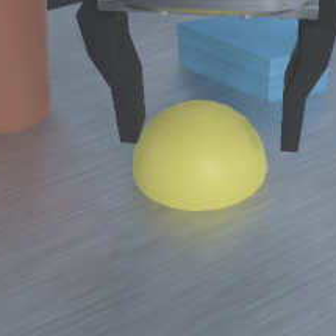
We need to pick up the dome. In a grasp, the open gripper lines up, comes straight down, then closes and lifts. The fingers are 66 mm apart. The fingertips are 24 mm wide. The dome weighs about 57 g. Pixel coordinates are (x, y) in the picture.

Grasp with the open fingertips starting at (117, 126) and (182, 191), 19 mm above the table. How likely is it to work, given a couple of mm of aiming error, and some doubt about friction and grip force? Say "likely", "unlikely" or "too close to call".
unlikely
